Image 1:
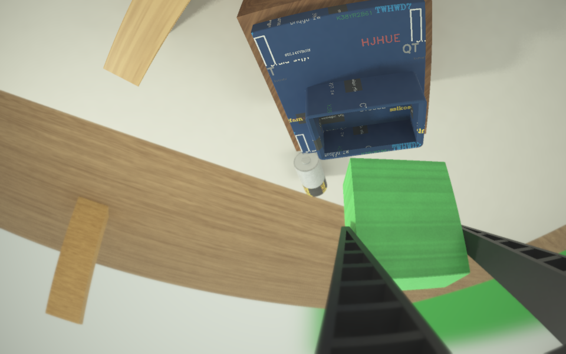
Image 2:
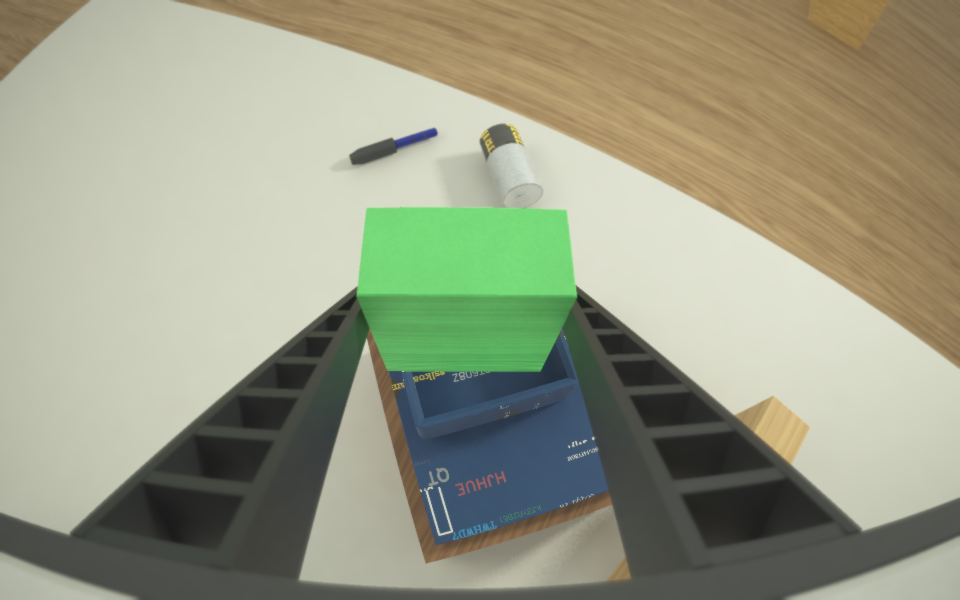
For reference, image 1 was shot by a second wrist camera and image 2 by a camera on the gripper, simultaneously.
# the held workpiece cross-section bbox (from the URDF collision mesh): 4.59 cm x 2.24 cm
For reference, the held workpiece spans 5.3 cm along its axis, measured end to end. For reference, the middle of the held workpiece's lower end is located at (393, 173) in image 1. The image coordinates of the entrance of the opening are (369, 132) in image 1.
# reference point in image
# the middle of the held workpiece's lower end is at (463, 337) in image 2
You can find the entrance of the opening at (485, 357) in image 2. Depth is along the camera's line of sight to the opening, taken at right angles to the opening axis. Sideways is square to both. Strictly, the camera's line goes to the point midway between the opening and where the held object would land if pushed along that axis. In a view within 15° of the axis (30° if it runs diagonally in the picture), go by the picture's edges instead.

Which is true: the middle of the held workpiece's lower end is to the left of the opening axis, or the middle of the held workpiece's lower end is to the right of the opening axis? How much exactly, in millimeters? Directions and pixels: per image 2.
Left, 7.9 mm
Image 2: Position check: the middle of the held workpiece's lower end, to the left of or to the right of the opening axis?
Left
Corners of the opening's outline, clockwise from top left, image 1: (313, 120), (419, 105), (417, 144), (324, 156)
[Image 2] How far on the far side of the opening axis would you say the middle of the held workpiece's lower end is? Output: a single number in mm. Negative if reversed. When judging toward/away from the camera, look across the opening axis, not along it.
-3.1
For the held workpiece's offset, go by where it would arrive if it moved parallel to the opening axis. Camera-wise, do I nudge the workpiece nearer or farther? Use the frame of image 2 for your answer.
farther
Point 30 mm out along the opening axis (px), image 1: (376, 181)
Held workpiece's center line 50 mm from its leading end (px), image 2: (466, 255)
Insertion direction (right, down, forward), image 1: [0.05, -0.84, 0.54]
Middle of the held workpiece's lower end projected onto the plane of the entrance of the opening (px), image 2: (463, 363)
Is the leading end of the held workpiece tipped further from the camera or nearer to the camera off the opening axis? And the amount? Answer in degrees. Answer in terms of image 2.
0°
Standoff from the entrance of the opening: 26.8 mm
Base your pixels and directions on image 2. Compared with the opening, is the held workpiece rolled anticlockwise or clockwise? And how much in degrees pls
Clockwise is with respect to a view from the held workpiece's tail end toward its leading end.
Clockwise, 16°
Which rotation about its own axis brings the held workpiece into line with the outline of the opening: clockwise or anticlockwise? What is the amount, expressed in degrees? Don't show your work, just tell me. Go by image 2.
Anticlockwise, 16°
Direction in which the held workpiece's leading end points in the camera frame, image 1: [0.05, -0.84, 0.54]
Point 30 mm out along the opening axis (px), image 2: (490, 326)
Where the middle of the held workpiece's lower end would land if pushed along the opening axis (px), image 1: (384, 130)
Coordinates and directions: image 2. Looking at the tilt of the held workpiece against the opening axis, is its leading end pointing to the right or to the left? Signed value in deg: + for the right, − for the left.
0
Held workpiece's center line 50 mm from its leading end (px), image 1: (407, 277)
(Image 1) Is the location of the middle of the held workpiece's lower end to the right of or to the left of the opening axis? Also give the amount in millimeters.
Right, 8.4 mm
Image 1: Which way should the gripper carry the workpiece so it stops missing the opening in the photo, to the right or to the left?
It should carry it to the left.
